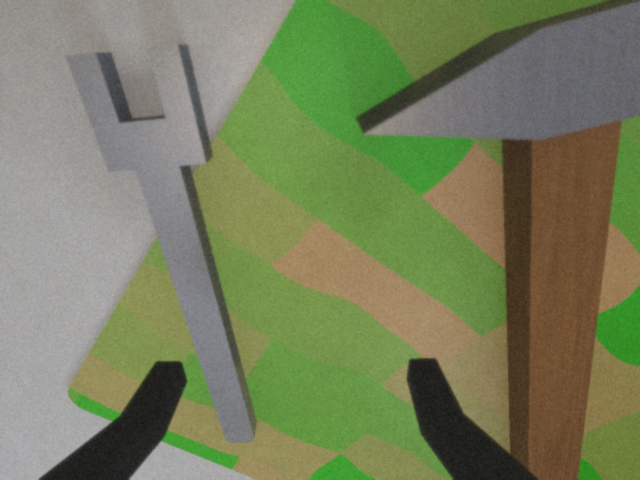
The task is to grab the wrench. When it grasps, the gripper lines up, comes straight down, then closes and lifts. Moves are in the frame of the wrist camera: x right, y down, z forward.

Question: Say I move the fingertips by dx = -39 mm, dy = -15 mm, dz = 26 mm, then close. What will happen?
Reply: It's held firmly, and lifts cleanly.
